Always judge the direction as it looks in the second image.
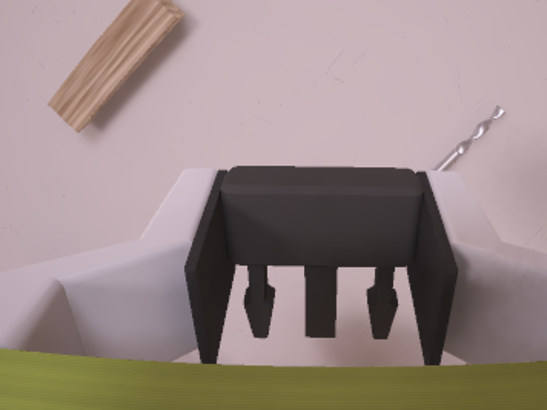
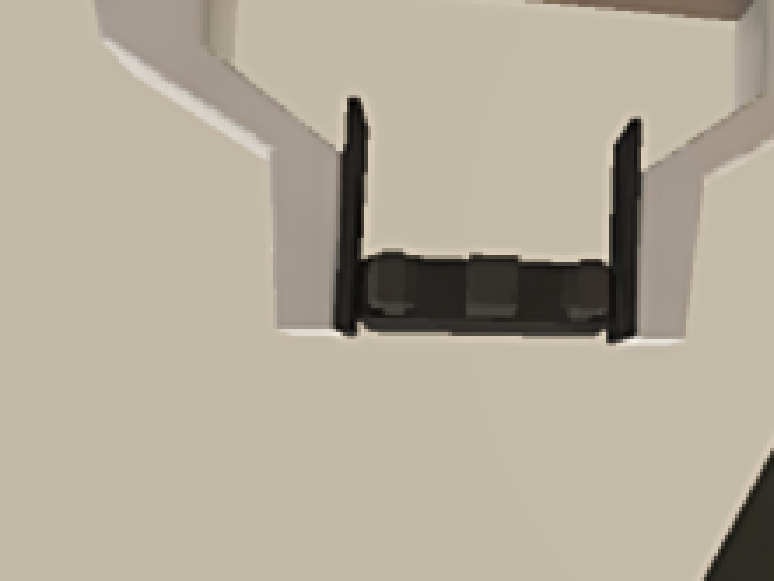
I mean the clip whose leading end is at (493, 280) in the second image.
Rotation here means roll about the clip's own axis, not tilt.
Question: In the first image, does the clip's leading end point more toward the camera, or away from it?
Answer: Away
